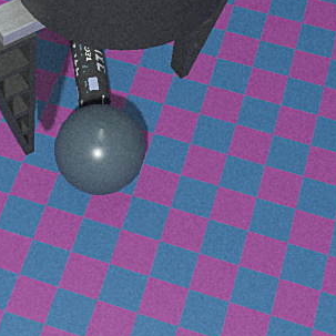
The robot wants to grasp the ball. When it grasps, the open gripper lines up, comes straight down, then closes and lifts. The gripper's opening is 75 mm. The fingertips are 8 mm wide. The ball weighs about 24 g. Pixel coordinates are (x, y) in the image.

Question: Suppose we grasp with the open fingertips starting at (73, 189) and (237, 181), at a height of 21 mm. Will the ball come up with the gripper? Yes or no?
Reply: No
